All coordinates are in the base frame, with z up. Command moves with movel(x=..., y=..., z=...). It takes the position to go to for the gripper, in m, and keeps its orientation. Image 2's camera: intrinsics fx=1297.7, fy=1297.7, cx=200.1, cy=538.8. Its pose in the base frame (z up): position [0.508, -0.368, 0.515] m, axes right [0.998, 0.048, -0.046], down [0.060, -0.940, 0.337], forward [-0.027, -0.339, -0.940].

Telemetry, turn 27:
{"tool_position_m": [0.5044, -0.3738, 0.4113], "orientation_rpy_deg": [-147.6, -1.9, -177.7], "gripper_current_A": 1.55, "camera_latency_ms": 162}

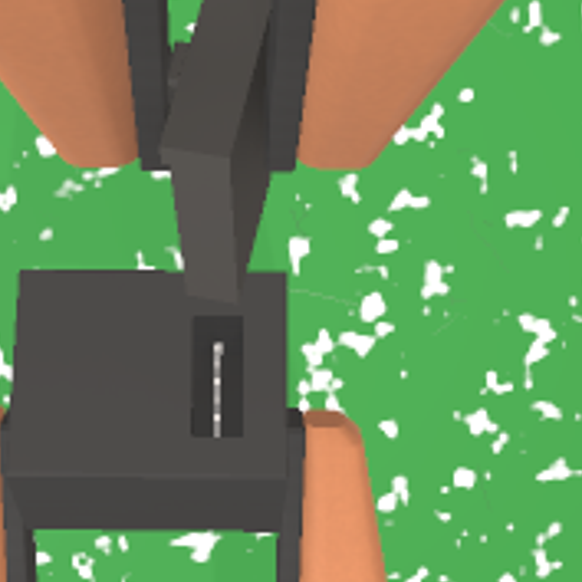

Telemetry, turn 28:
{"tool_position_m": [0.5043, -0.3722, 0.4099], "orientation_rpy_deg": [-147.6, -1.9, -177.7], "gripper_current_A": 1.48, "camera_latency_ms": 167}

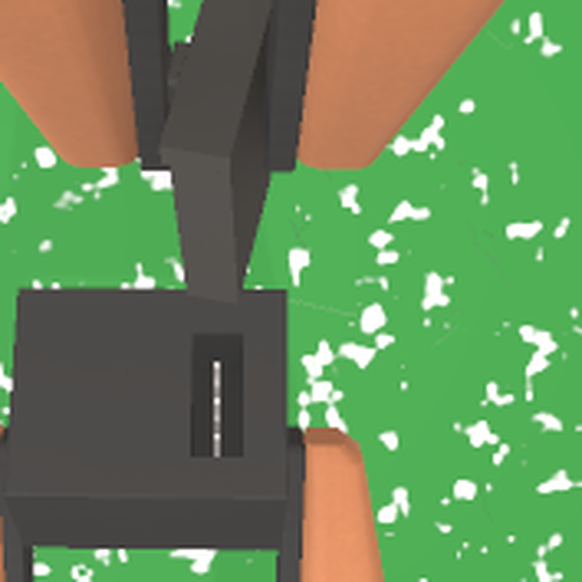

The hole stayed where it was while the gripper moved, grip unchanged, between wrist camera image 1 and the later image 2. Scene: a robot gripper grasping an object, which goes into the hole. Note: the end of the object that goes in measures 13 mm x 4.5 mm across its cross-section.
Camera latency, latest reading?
167 ms
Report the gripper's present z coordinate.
0.4099 m
